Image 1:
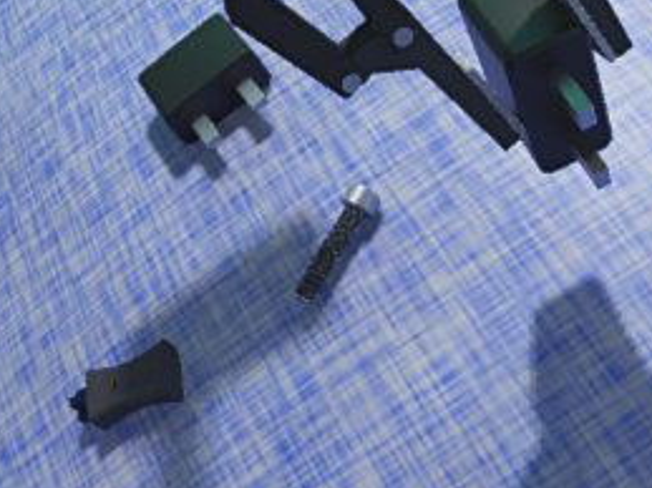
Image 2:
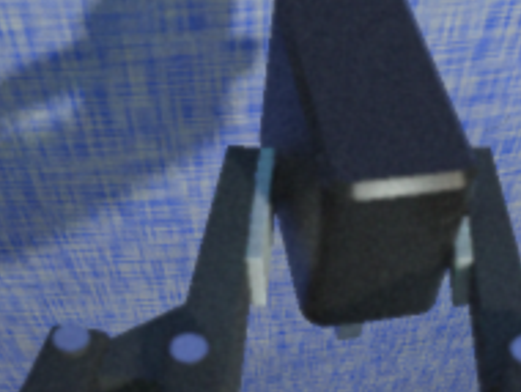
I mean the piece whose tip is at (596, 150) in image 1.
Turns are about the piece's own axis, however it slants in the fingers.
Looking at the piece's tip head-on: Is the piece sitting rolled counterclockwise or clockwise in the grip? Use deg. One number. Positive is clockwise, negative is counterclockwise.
13.8
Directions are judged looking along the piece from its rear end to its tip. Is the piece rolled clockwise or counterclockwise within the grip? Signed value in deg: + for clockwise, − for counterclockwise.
-13.8
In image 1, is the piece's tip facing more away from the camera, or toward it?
Toward
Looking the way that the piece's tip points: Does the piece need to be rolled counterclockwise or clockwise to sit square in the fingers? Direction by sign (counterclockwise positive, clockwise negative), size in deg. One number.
-13.8
